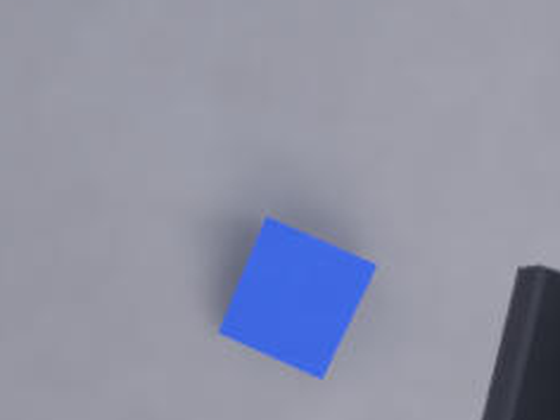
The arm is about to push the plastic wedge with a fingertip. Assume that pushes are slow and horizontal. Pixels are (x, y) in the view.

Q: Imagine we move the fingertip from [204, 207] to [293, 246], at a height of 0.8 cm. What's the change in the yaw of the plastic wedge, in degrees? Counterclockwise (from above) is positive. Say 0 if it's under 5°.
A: -20
